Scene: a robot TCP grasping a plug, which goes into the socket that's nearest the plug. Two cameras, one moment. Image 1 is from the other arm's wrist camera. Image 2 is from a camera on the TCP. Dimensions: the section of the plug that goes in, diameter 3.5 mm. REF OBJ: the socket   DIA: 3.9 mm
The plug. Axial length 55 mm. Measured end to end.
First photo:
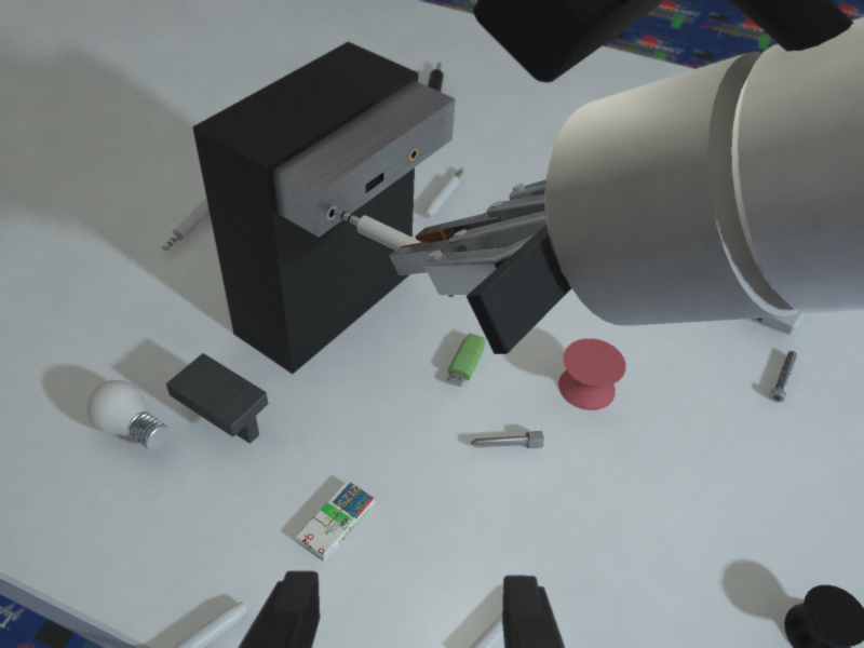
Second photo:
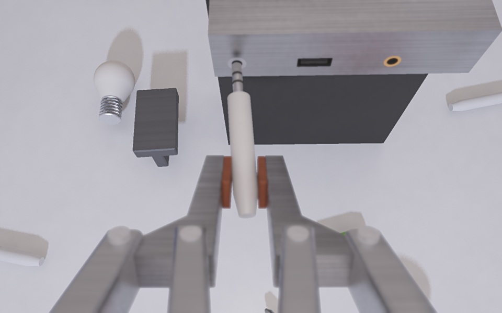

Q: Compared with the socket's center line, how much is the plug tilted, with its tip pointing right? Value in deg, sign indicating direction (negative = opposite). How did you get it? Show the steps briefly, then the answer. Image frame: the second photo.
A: Tip at (236, 64)
50 mm back along its center line: (246, 199)
If it were straight, that would be at (234, 199)
The difference has a component of 11.6 px right
At about 3.35 px/mm, that's 11.6 / 3.35 = 3.5 mm
Its back end leans asin(3.5 / 50) = 4° that way, so its tip points left
=> -4

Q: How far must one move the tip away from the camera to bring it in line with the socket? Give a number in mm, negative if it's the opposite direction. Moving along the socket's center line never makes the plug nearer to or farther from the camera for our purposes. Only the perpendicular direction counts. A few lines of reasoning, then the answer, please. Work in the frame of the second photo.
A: The second photo: tip at (236, 64), socket at (237, 63)
The first photo: tip at (335, 211), socket at (332, 213)
Let g be the gap along the axis, d the offset away from the second photo's camera, and s the offset to the right in the second photo
s ≈ -0.2 mm
In the second photo it looks 0.3 mm out along the axis: 0.79 g + 0.61 d = 0.3
In the first photo it looks -1.4 mm across the axis (down is positive): 0.7 d - 0.71 s = -1.4
Solving: g = 2.1 mm, d = -2.2 mm
=> 2.2

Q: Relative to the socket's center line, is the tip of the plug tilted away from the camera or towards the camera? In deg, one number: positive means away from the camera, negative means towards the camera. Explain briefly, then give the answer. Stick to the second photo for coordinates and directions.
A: If it were straight, the plug would be seen about 52° from end-on
It's seen about 52° from end-on
Its back end leans 52 - 52 = 0°
=> 0

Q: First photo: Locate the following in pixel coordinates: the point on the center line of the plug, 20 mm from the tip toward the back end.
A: (374, 229)

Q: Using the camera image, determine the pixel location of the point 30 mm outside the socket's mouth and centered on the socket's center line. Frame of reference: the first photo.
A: (386, 243)

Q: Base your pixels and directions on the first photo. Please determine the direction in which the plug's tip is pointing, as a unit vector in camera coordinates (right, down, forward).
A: [-0.83, -0.43, 0.35]

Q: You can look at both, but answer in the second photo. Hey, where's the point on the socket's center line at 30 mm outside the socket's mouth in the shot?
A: (236, 137)

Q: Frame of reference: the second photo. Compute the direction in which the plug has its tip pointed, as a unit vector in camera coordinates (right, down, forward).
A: [-0.07, -0.91, 0.42]

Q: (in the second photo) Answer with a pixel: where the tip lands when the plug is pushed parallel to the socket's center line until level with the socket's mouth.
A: (236, 59)

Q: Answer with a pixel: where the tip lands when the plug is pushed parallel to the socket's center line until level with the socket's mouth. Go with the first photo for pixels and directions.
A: (331, 209)

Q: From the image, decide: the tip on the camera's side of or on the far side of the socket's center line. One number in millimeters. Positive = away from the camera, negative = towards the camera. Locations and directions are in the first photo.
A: -1.8

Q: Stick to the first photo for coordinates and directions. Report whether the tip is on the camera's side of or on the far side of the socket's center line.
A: Camera's side
